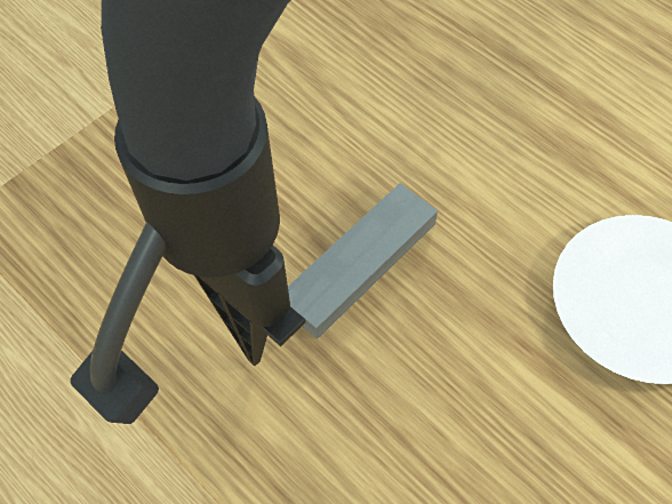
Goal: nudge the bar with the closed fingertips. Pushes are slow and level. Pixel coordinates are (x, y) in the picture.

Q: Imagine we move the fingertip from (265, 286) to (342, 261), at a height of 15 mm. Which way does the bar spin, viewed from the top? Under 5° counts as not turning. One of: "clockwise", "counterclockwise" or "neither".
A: counterclockwise
